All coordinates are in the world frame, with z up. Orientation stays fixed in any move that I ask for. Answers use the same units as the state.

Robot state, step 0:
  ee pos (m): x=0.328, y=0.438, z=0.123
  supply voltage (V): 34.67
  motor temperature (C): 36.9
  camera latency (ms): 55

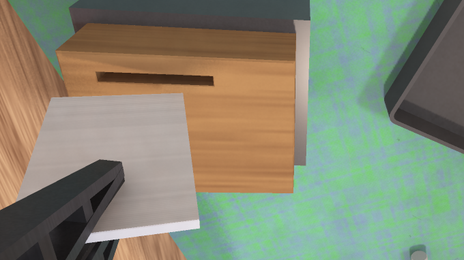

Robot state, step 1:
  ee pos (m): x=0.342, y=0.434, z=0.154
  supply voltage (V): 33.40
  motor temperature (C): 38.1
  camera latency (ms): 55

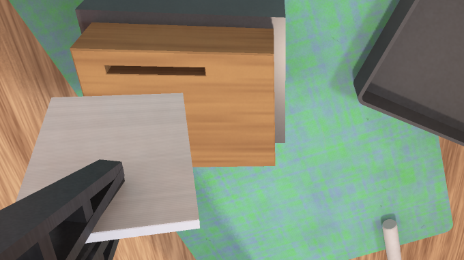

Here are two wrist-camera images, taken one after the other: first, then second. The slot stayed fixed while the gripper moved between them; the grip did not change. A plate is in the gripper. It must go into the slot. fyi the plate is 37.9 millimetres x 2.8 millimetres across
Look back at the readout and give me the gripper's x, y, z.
x=0.342, y=0.434, z=0.154

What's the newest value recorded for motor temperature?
38.1 C
